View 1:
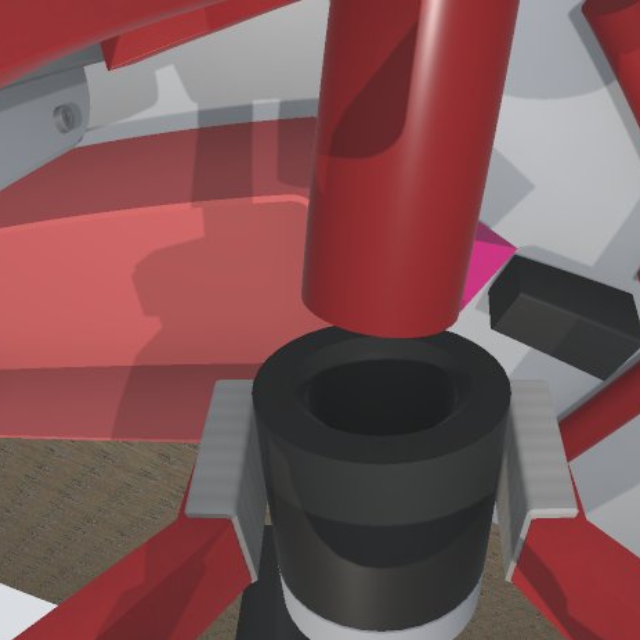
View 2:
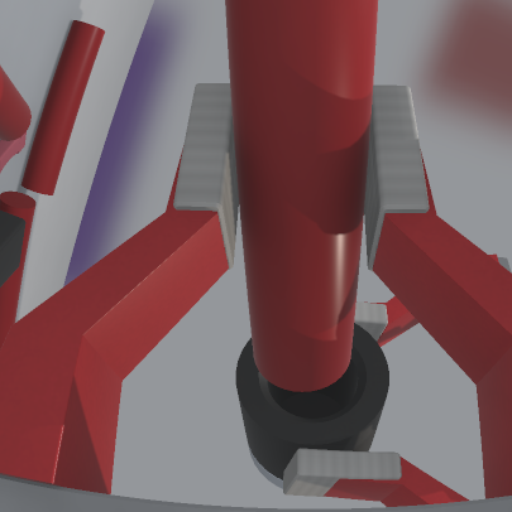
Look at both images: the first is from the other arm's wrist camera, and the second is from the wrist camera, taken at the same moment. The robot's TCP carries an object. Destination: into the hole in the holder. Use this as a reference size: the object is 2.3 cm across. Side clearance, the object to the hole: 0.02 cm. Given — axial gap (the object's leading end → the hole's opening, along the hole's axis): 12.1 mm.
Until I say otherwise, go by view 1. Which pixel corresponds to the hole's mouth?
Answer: [381, 380]
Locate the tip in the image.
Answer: [380, 299]
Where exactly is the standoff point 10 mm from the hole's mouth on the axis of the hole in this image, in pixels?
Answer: [381, 320]
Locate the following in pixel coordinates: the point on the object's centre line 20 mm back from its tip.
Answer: [400, 164]
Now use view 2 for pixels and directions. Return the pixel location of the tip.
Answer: [302, 351]
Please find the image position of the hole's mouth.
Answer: [312, 374]
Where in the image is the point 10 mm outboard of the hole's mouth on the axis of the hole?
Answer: [313, 355]
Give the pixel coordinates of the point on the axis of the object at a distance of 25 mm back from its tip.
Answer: [302, 279]
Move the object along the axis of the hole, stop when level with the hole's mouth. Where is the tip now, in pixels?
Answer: [301, 374]
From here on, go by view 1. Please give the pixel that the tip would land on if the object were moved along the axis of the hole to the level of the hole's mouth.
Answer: [380, 370]
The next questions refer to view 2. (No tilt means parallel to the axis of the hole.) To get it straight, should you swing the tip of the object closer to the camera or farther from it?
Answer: farther
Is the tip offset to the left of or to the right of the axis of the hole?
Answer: Left
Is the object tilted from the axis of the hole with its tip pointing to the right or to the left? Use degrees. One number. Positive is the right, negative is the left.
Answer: +1
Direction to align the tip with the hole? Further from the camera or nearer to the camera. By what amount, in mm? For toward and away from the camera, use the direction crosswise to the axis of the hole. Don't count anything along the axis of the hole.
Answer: 0.2 mm further
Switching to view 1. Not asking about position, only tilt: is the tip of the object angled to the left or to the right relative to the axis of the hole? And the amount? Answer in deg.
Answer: 7° left
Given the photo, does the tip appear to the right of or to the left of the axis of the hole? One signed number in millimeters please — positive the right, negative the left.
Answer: -0.1
